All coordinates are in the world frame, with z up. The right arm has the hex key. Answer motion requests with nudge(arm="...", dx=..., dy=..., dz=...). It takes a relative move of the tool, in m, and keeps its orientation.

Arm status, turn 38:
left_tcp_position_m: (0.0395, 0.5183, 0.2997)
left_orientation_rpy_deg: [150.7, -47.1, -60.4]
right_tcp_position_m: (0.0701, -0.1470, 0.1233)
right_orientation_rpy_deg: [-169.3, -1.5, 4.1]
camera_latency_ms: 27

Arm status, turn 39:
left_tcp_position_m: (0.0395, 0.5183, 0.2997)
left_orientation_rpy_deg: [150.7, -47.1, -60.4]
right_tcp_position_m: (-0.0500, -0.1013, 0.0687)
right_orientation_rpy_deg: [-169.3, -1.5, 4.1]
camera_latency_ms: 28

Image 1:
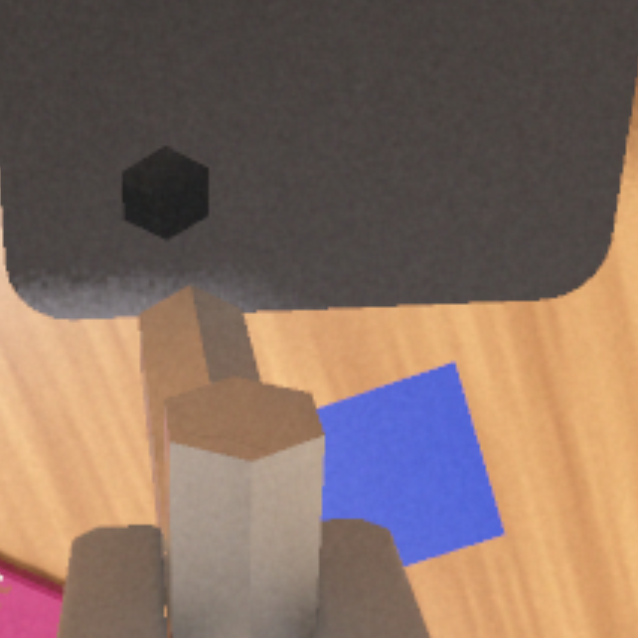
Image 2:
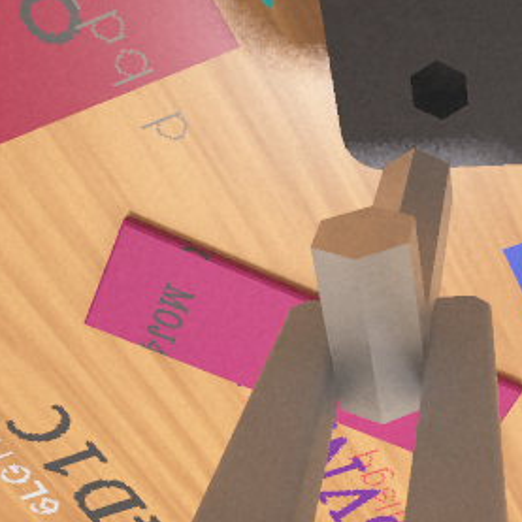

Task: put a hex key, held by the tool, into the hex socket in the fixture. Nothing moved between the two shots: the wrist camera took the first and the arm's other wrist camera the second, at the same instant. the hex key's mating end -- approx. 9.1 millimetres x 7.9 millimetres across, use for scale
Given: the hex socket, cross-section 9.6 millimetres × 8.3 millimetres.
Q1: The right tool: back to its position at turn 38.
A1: nudge(arm="right", dx=0.1201, dy=-0.0457, dz=0.0546)
